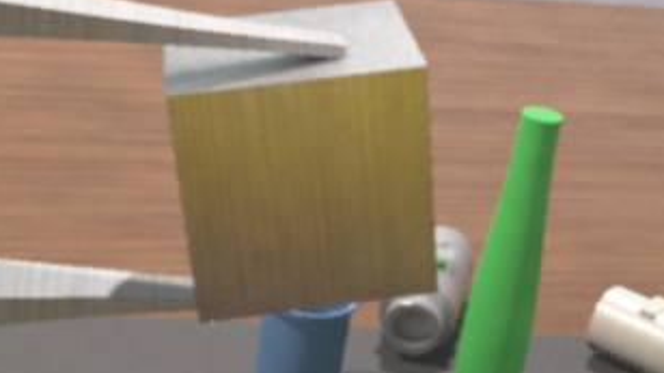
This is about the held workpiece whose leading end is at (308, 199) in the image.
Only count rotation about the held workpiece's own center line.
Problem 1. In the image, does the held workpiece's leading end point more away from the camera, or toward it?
toward
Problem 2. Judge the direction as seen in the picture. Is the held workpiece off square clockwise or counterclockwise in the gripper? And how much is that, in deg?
13 deg counterclockwise
